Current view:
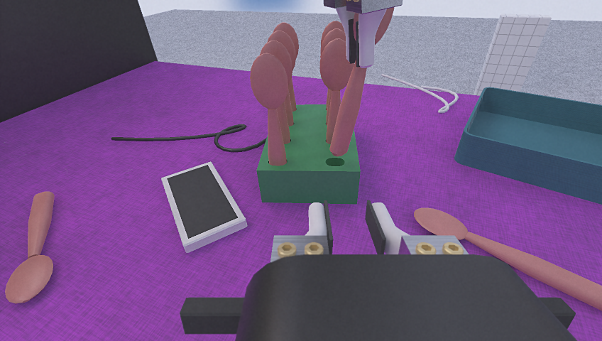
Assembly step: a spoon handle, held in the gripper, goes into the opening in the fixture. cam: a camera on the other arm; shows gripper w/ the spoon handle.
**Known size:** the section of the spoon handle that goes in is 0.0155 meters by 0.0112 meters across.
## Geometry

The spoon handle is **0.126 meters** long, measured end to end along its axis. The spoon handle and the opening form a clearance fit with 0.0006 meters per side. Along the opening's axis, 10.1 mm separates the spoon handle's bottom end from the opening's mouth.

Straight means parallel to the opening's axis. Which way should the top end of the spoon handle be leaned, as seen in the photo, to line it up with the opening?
Left
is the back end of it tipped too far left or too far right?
right
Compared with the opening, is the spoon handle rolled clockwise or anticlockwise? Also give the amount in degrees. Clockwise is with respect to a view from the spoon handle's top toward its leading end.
25.1 degrees anticlockwise
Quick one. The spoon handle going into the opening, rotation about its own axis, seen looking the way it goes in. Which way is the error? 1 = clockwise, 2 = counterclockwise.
2
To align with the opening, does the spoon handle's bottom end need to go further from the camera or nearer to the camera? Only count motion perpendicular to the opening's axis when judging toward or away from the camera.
Further
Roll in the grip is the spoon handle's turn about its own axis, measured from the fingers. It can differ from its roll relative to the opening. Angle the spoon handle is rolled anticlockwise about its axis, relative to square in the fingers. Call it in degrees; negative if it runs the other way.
0.7
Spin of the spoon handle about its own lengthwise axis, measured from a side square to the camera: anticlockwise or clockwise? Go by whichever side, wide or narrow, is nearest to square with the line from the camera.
Anticlockwise
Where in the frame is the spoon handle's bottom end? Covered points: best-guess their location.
[337, 154]
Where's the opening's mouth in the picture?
[335, 161]
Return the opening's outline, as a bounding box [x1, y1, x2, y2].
[325, 157, 344, 166]
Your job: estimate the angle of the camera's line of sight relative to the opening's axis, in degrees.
54.3
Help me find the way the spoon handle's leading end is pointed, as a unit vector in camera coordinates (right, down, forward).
[-0.14, 0.78, 0.60]
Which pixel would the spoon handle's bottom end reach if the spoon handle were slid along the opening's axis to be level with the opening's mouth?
[337, 163]
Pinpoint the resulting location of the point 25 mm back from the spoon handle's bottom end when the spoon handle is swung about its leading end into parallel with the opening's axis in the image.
[338, 127]
